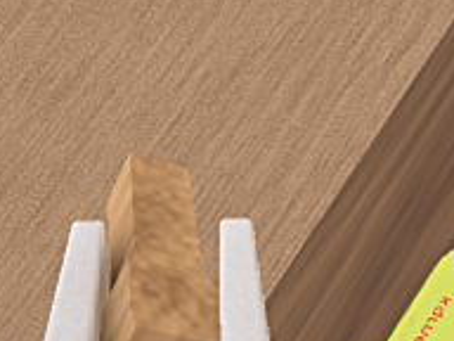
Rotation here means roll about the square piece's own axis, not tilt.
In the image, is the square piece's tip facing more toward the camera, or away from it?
away

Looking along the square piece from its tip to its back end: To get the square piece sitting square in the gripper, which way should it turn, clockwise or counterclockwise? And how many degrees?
23° clockwise

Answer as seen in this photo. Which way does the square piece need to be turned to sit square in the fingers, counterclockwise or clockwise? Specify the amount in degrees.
23° counterclockwise

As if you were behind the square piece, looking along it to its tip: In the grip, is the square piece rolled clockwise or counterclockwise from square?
clockwise
